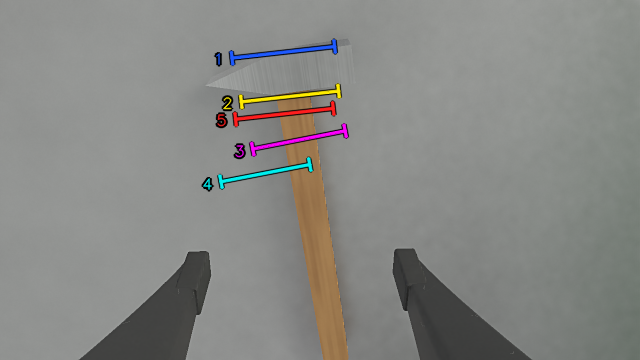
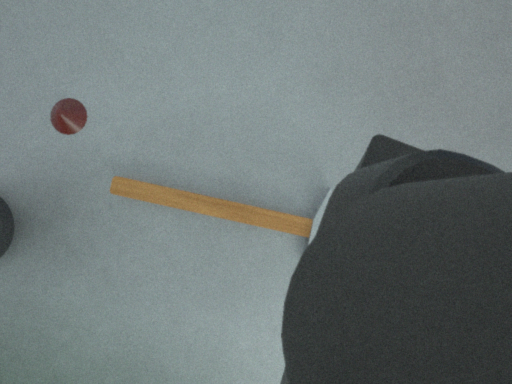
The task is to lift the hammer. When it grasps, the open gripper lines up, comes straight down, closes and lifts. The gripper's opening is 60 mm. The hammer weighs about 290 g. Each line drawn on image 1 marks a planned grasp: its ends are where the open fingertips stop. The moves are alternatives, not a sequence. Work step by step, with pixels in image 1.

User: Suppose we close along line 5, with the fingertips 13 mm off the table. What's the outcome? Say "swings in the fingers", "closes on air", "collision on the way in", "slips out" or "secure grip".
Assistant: Open fingertips: (235, 119) and (333, 108)
Way in: clear.
The fingers overlap it by 4 mm from their tips.
Width at the pads: 19 mm
Once gripped, the pads press on it head-on.
Weight: about 290 g
Center of mass: (297, 97), 9 mm horizontally from the middle of where it's gripped
The pads can hold that.
Answer: secure grip

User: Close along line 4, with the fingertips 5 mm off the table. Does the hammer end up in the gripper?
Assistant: Open fingertips: (221, 181) and (309, 164)
Way in: a finger hits the hammer at (309, 164).
Answer: No.

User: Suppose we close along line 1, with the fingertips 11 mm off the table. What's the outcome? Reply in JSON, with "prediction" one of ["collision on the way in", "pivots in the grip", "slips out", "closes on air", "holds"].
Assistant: Open fingertips: (232, 58) and (334, 46)
Way in: a finger hits the hammer at (337, 57).
Answer: {"prediction": "collision on the way in"}
